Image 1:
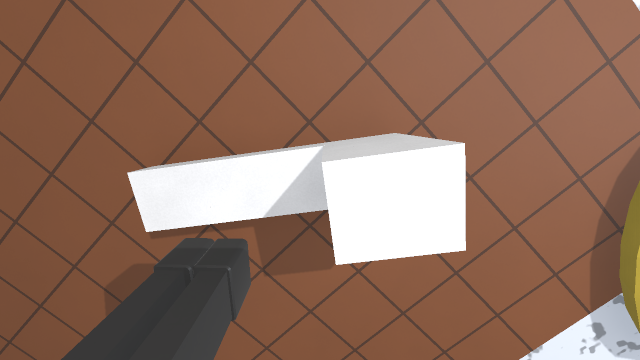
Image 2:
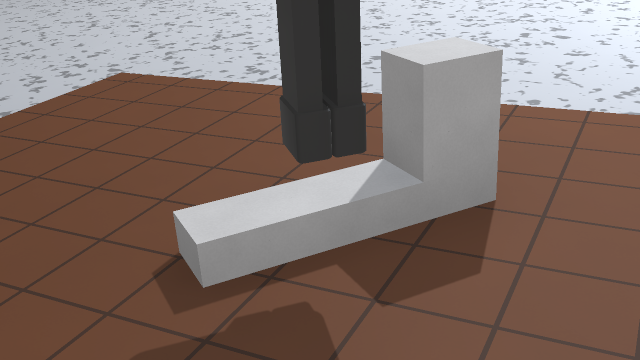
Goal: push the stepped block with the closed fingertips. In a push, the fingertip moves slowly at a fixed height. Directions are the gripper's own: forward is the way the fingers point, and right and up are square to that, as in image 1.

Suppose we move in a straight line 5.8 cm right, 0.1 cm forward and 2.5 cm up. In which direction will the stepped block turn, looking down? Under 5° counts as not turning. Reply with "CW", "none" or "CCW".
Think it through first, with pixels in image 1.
The push goes from (218, 262) to (387, 194).
In image 1, it goes mostly right.
The center of mass is at (310, 183). Projected to the push's height, it's at (306, 197).
The push's line passes below the center of mass.
Pushing right, below the center of mass, turns it counterclockwise.
Answer: CCW

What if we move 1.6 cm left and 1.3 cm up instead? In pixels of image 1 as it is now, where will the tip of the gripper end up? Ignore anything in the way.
(168, 229)

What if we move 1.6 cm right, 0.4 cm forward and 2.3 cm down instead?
(269, 307)
